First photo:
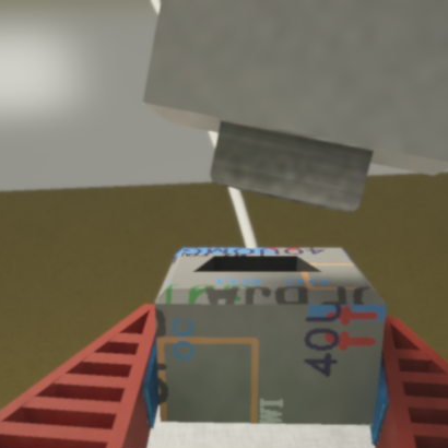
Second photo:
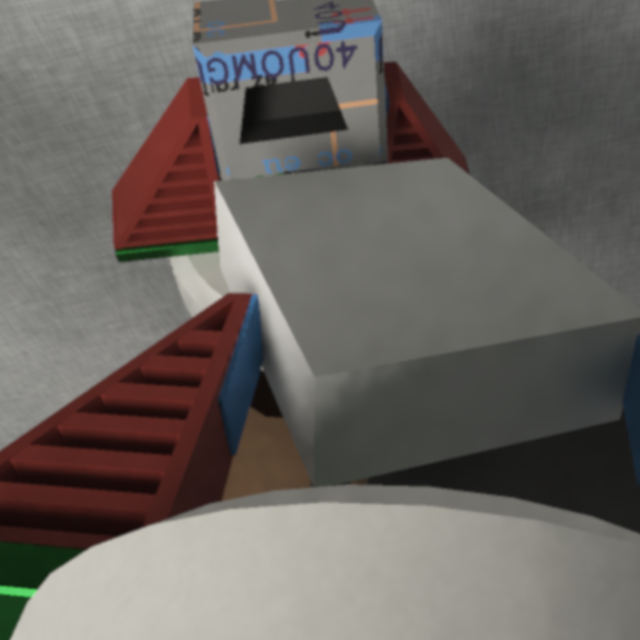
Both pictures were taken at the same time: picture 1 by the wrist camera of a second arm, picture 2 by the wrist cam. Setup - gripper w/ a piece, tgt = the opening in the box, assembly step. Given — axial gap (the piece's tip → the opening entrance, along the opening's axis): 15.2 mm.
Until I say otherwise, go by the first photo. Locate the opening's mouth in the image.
(256, 263)
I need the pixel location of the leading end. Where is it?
(283, 198)
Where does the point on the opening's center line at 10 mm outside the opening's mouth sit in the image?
(257, 215)
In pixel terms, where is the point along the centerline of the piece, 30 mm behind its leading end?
(325, 17)
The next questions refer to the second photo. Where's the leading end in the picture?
(321, 194)
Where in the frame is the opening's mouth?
(290, 110)
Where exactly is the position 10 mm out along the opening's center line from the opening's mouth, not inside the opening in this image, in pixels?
(294, 132)
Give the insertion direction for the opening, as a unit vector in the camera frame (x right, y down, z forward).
[-0.14, -0.67, 0.73]
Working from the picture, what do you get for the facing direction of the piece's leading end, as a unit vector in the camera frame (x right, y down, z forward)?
[-0.33, -0.50, 0.80]
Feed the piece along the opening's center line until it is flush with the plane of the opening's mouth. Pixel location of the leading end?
(314, 159)
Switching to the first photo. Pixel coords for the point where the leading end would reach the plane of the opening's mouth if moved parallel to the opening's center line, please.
(280, 281)
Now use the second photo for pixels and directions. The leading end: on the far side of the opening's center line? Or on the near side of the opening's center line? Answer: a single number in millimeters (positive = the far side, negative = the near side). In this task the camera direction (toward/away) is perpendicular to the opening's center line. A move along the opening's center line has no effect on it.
13.6
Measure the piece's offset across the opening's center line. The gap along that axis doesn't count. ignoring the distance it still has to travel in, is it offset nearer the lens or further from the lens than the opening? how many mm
further from the lens, 13.6 mm
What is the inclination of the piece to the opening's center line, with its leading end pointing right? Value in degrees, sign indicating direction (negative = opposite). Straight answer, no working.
-13
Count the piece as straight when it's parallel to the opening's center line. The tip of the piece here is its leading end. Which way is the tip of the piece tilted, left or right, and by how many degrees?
Left, 13 degrees
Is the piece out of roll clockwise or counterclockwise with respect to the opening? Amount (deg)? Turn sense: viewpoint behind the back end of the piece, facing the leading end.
Clockwise, 8 degrees
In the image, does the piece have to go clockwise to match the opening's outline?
No.
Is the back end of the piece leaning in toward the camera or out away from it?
toward
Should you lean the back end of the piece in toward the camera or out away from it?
away
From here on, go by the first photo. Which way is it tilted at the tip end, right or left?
left
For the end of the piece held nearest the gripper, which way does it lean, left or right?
right
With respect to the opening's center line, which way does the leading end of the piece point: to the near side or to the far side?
Near side
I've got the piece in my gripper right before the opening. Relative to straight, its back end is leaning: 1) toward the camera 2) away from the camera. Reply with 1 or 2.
2
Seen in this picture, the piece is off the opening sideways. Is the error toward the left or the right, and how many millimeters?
Toward the right, 4.9 mm
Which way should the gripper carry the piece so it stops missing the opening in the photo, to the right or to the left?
It should carry it to the left.
